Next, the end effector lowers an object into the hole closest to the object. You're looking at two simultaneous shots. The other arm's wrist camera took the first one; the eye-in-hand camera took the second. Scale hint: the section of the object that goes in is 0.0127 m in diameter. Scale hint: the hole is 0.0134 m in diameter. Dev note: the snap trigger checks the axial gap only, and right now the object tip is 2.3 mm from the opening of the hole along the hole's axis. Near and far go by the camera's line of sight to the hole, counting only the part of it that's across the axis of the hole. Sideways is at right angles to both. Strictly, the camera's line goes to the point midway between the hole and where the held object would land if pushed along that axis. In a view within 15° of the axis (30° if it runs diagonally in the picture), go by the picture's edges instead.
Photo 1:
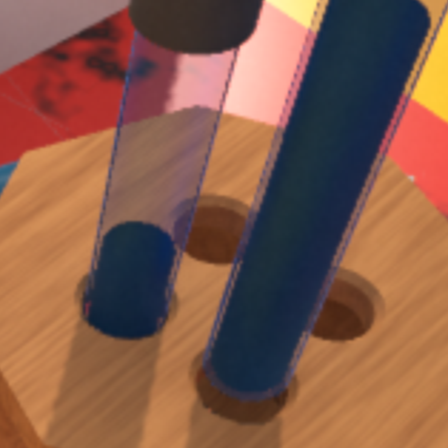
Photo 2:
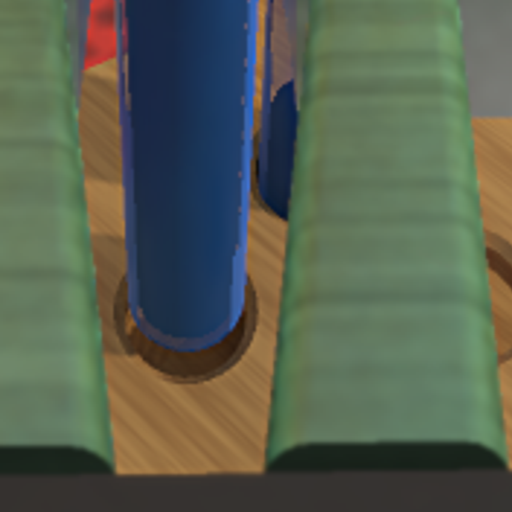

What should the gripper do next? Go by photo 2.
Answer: It's lined up and straight, so push it straight in.
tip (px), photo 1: [245, 370]
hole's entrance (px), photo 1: [243, 381]
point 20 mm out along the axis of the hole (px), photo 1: [280, 283]
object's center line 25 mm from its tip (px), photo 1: [293, 241]
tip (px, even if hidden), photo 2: [186, 296]
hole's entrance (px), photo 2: [185, 309]
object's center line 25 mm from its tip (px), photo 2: [186, 176]
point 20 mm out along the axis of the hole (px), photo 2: [185, 216]
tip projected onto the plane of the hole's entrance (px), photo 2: [186, 306]
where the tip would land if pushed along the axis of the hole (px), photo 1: [241, 381]
